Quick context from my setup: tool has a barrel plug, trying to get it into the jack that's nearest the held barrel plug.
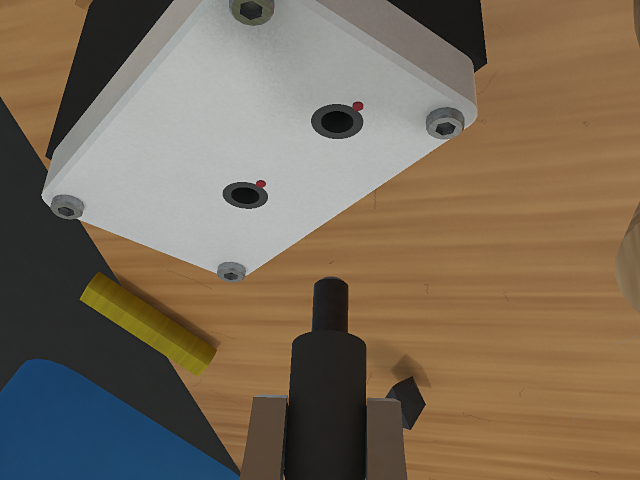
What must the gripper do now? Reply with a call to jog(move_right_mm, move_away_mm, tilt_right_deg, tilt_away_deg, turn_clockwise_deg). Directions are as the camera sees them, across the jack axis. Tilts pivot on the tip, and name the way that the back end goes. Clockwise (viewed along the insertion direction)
jog(0.1, 0.0, 0, 0, 0)
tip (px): (331, 282)
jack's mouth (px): (337, 122)
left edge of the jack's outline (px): (320, 121)
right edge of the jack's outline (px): (353, 122)
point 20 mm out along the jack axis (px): (334, 213)
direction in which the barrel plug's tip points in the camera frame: [0.04, -0.84, 0.54]
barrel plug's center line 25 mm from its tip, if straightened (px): (325, 438)
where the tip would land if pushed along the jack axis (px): (336, 121)
